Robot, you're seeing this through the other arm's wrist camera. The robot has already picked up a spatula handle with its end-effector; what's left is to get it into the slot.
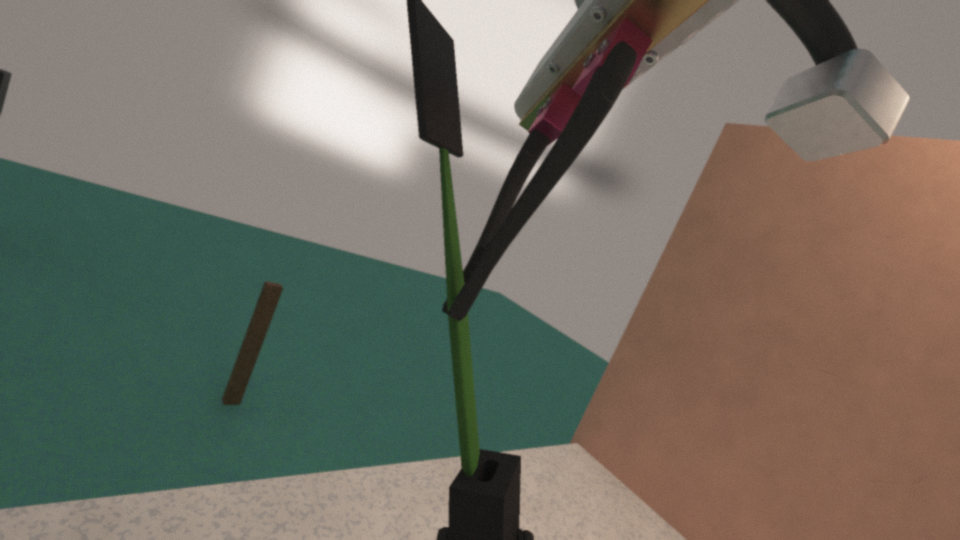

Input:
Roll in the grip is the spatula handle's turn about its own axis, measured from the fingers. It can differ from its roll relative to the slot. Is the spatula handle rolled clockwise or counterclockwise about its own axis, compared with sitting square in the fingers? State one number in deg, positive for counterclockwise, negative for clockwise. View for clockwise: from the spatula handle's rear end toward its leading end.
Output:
-31
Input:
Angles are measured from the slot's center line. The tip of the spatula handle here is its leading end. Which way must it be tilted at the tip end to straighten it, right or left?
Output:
left
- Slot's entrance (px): (487, 470)
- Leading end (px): (471, 470)
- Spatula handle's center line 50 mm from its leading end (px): (458, 323)
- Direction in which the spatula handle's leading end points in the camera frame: [0.08, 0.99, 0.08]
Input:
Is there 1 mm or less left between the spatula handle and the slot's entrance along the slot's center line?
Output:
Yes
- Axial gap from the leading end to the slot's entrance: 0 mm
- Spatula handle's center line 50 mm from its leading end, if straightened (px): (474, 322)
